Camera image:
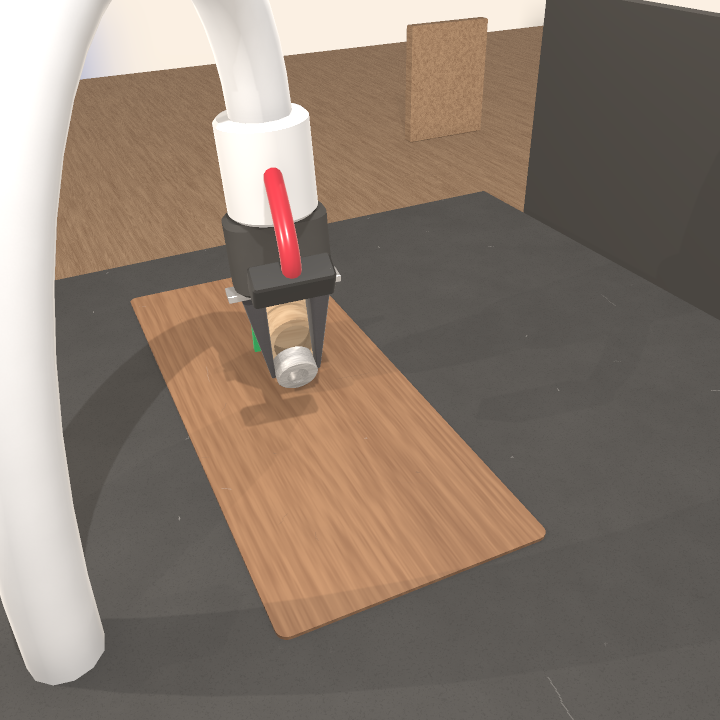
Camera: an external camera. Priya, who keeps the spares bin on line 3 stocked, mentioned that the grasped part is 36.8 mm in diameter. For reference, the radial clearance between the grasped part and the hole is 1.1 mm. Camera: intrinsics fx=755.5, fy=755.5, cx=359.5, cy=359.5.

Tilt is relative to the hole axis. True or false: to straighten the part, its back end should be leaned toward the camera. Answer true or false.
true
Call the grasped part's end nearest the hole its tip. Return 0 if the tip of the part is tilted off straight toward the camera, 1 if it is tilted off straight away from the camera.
0
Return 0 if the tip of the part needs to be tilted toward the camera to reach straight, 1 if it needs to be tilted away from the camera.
1
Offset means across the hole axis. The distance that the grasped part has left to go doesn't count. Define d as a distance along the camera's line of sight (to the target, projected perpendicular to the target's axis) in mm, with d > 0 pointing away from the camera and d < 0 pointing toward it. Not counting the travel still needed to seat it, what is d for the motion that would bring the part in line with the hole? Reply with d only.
-3
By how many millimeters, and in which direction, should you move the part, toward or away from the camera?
3 mm toward the camera
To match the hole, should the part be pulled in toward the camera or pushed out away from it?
Pulled in
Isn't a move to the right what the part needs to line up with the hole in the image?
Yes
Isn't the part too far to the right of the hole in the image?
No
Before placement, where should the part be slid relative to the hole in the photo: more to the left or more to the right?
It should be slid more to the right.
